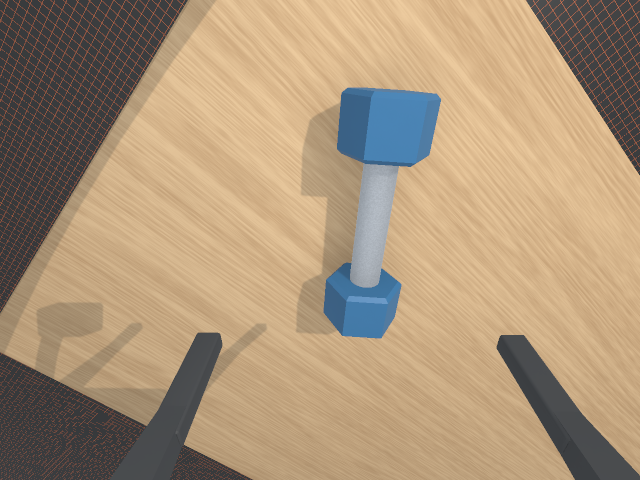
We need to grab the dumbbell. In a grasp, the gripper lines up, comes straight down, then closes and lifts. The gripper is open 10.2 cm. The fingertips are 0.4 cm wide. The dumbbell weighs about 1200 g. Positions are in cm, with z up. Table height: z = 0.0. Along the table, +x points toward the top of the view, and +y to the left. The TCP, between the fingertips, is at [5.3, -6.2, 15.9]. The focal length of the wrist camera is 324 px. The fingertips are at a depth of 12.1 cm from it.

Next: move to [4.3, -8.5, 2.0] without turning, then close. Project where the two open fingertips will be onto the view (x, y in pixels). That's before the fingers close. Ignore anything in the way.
[306, 218] and [440, 218]

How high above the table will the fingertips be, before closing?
2.0 cm

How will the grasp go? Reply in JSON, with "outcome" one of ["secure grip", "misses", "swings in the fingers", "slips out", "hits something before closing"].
{"outcome": "secure grip"}
